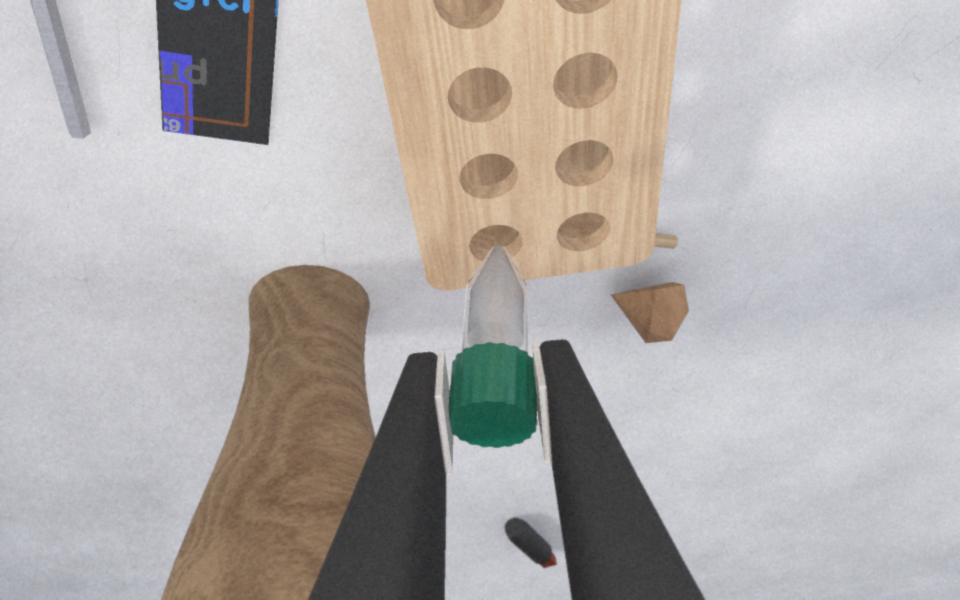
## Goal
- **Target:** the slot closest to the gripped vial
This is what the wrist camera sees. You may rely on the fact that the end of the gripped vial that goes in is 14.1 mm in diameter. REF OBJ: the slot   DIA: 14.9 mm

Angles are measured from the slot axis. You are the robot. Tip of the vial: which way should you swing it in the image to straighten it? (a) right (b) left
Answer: b
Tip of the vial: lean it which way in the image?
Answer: Left
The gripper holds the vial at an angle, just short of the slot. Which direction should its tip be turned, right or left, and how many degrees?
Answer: Left, 8.2 degrees
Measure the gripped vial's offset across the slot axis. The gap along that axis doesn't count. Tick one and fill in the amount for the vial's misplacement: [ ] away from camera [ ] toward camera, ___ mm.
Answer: Away from camera, 1.6 mm
